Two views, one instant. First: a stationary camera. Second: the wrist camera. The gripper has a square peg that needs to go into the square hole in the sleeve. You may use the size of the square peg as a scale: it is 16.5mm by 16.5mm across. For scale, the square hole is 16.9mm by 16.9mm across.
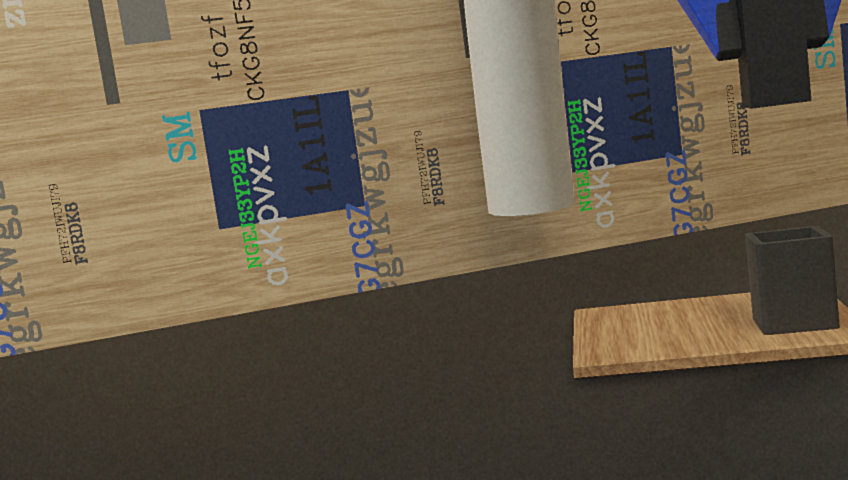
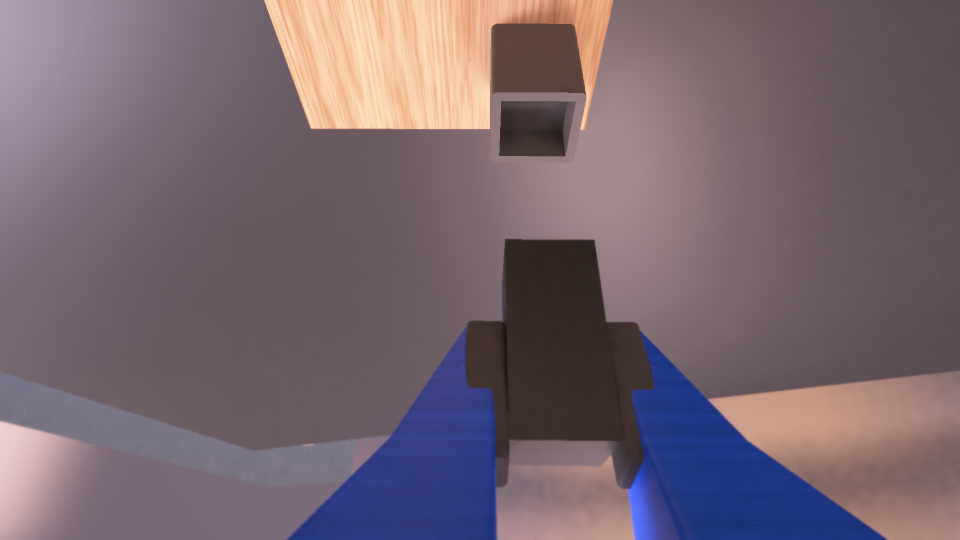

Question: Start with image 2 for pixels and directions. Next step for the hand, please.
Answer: It's lined up and straight, so slide it straight in.
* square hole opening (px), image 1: (787, 234)
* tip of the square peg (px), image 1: (775, 104)
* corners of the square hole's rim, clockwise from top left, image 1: (753, 233), (810, 227), (823, 236), (762, 242)
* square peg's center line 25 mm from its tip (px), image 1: (768, 17)
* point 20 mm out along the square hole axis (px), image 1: (781, 168)
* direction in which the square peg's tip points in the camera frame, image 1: [0.14, 0.98, 0.14]
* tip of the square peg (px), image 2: (545, 264)
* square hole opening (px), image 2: (535, 130)
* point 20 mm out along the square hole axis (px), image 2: (539, 192)
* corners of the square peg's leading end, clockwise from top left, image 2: (504, 239), (594, 239), (579, 286), (501, 285)
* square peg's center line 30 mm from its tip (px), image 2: (556, 415)
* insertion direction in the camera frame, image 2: [0.01, -0.84, 0.55]
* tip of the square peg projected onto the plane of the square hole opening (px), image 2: (535, 129)
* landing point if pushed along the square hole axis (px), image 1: (787, 234)
